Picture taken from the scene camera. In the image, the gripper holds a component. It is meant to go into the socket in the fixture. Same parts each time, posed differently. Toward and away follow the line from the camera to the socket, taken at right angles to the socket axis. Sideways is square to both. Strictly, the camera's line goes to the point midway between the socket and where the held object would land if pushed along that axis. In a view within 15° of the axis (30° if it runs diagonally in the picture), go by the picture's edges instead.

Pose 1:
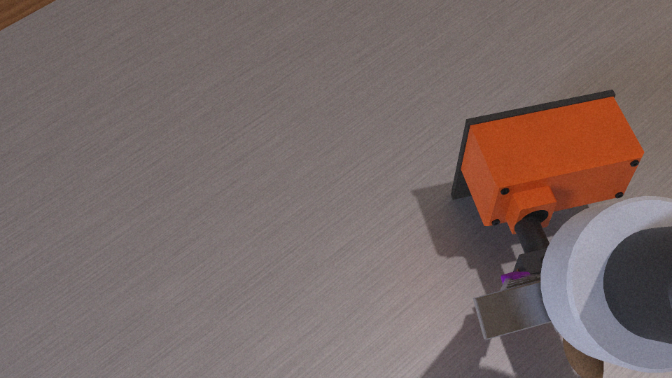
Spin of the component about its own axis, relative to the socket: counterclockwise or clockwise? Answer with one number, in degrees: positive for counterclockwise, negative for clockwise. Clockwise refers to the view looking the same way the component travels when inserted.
0

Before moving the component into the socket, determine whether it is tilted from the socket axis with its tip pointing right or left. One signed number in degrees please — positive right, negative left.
0

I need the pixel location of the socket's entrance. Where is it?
(534, 218)

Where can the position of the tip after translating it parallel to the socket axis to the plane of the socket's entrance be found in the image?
(526, 223)

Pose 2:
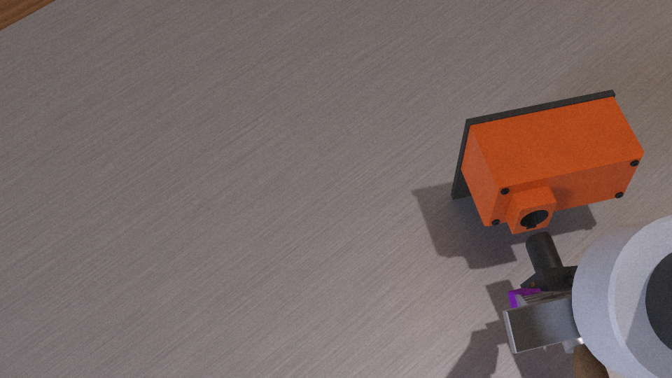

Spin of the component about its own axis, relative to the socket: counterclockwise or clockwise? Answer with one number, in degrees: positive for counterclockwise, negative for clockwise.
-21

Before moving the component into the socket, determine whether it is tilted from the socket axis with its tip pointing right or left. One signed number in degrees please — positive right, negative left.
2

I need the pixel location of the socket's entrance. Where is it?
(534, 218)

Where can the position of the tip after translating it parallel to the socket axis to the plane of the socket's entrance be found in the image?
(529, 220)

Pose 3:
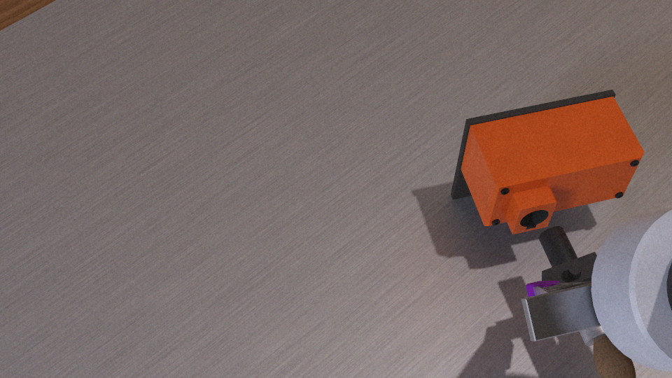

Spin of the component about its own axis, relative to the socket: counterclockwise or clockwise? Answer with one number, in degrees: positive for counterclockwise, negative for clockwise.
13

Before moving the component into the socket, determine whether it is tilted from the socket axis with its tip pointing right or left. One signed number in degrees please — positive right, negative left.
-1

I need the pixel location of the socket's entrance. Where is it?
(534, 218)

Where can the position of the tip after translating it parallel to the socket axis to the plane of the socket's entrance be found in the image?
(543, 216)

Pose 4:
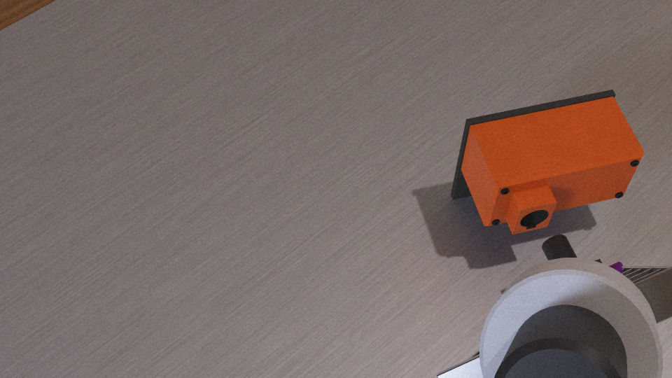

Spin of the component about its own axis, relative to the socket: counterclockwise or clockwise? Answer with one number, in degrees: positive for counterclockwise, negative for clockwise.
9

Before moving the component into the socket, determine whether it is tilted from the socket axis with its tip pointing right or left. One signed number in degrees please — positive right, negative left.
-3

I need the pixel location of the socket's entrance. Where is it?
(534, 218)

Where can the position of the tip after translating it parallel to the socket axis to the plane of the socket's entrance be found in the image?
(542, 217)

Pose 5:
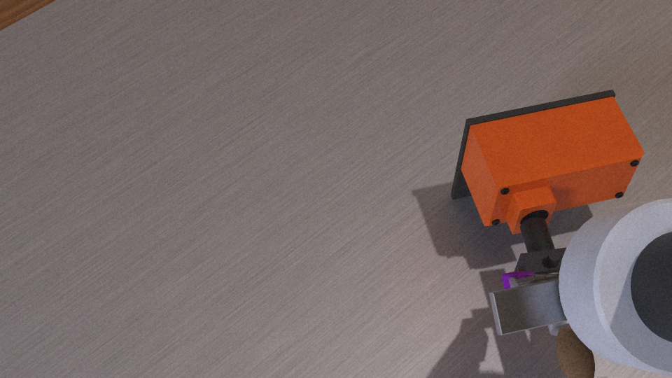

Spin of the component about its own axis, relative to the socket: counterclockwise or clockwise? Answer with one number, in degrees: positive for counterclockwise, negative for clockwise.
0

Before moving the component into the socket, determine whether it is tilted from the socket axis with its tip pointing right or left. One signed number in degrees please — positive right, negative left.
5

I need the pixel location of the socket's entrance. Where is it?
(534, 218)

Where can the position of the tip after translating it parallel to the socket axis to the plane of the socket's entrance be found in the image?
(530, 219)

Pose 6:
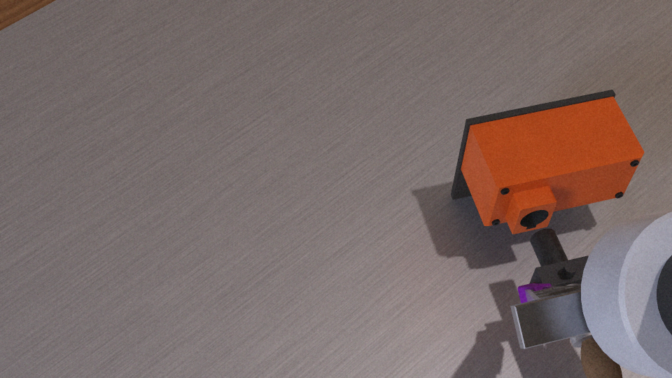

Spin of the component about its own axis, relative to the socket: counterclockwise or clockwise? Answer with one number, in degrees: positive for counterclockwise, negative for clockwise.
0

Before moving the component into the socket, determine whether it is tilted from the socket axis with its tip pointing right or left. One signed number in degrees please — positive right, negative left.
0

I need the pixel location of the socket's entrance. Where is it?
(534, 218)

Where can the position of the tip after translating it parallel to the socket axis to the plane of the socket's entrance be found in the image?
(534, 218)

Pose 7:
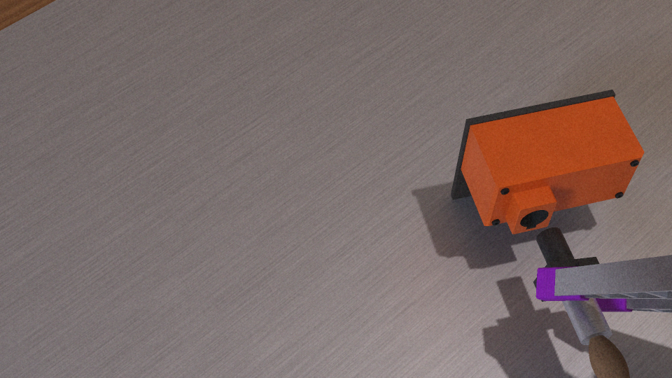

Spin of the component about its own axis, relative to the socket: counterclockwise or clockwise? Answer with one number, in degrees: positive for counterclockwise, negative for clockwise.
-14

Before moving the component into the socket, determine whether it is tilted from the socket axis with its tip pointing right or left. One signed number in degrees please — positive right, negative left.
0

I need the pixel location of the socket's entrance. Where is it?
(534, 218)

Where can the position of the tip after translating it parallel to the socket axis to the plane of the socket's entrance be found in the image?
(541, 218)

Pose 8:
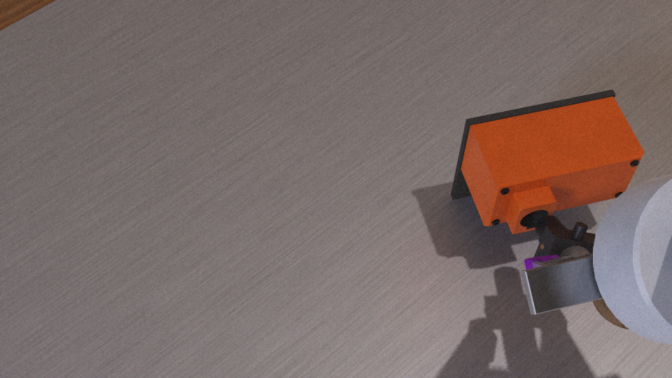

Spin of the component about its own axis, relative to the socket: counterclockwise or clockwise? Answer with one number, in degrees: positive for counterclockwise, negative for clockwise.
-21

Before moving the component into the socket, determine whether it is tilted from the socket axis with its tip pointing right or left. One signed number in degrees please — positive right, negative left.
-9

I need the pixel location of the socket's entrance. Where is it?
(534, 218)

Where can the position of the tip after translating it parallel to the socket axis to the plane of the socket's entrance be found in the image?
(542, 217)
